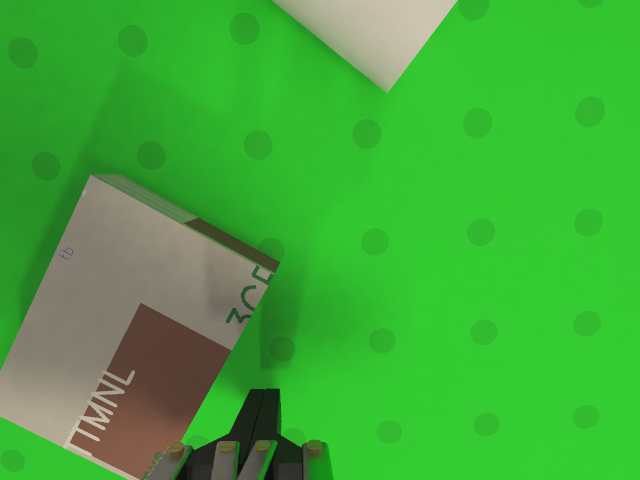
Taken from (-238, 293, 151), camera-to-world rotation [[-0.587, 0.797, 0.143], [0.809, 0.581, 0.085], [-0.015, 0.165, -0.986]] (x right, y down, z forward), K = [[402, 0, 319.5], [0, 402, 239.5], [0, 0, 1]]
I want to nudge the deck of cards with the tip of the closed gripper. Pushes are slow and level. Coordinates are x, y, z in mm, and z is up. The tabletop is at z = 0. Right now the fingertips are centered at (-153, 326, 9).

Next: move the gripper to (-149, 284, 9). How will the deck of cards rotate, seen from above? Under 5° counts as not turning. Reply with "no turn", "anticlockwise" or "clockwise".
no turn

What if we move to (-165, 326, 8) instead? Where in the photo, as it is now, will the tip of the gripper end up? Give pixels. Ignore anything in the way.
(284, 381)
